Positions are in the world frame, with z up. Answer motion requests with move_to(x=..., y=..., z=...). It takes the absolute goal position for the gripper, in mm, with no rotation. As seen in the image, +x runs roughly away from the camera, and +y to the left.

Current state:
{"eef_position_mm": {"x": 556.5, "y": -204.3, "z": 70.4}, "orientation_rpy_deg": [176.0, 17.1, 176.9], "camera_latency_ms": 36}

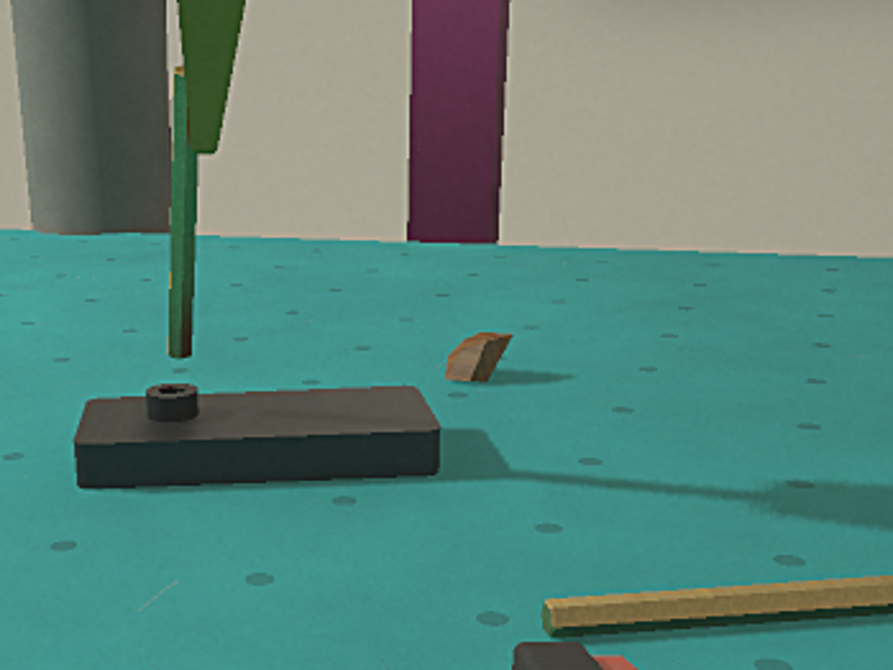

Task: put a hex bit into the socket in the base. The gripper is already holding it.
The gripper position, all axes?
{"x": 556.5, "y": -204.3, "z": 70.4}

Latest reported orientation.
[176.0, 17.1, 176.9]

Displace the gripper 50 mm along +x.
move_to(x=606.5, y=-204.3, z=70.4)
